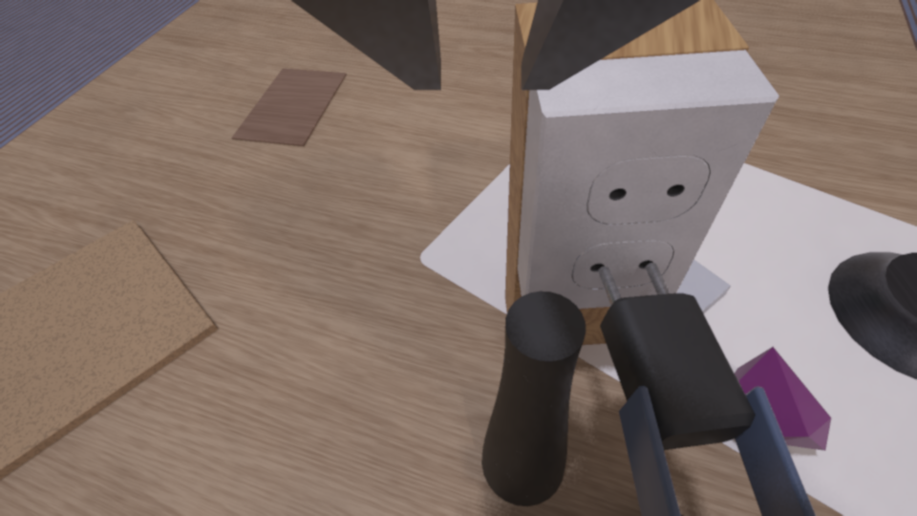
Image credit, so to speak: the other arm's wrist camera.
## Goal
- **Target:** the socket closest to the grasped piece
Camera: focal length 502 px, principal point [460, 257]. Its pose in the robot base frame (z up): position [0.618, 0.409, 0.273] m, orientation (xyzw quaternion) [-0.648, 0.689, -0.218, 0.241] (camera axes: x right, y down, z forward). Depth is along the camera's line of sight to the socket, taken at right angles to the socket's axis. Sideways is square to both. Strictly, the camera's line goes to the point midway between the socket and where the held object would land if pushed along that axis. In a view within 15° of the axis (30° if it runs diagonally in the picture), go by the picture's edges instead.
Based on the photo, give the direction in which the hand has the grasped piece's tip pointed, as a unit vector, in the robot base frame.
[1.00, 0.10, 0.00]
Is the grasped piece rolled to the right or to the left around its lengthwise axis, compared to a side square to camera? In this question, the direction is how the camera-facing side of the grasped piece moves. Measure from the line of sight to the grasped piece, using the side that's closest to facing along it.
right
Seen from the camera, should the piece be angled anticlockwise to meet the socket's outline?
Yes
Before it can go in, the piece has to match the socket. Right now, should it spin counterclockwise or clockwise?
counterclockwise
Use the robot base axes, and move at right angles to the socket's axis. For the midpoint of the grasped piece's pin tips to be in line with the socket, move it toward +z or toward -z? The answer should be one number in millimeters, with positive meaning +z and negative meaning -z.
-4.2
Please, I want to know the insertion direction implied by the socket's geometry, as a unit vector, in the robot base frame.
[1.00, 0.00, 0.00]
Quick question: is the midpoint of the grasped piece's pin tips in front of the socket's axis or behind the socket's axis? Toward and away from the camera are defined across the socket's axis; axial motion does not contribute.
in front
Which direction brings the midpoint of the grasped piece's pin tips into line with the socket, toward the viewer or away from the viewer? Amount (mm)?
away, 3.8 mm
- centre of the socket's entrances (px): [621, 266]
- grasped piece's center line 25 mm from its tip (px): [651, 323]
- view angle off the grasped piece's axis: 59 degrees
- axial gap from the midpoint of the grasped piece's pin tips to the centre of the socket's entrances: 3.7 mm
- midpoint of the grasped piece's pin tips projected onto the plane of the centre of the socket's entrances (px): [624, 259]
